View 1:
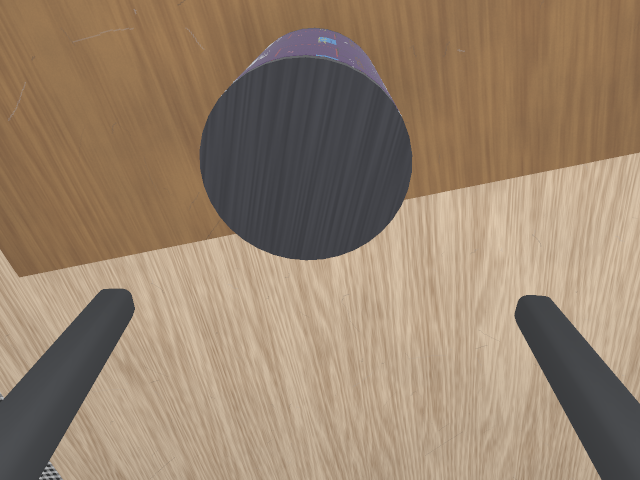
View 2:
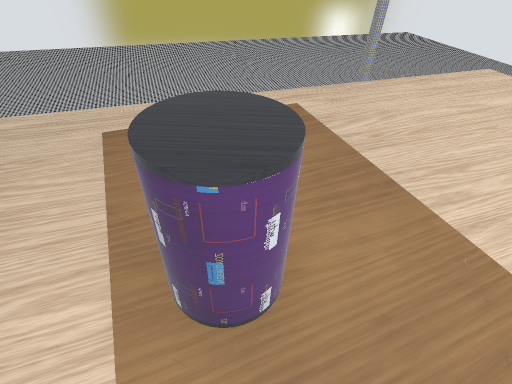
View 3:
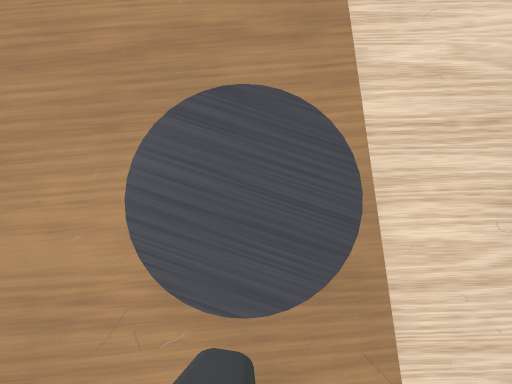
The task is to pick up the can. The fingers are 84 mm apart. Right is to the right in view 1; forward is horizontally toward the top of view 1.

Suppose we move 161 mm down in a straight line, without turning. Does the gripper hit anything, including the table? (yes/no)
yes
